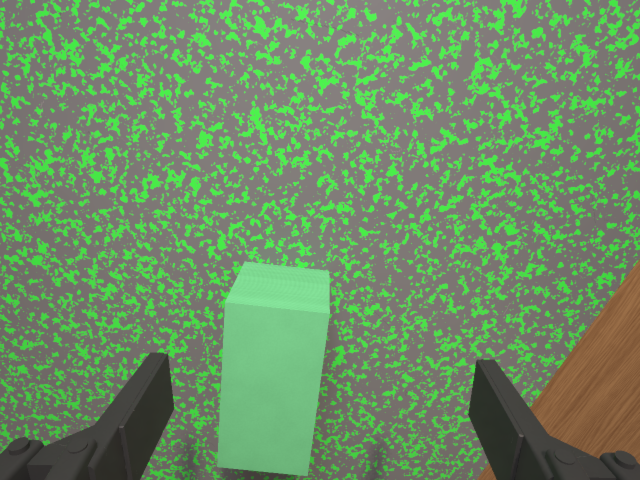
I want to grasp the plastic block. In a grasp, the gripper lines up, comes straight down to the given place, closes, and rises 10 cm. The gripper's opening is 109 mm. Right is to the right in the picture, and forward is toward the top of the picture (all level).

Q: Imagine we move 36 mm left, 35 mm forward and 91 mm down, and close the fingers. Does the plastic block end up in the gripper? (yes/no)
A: no

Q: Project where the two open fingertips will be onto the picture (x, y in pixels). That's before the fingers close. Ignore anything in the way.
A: (154, 219) and (357, 223)

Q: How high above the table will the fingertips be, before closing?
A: 6 mm

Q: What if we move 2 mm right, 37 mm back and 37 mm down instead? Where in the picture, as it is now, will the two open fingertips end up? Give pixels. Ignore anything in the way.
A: (210, 397) and (442, 402)

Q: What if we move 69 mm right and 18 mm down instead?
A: (357, 353) and (629, 359)

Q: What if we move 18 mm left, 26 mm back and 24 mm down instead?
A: (155, 396) and (405, 401)

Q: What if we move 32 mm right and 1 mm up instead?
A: (260, 384) and (564, 391)

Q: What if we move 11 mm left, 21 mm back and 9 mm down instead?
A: (157, 410) and (430, 416)

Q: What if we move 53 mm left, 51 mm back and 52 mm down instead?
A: (114, 400) and (325, 404)

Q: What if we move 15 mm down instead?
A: (184, 357) and (459, 362)
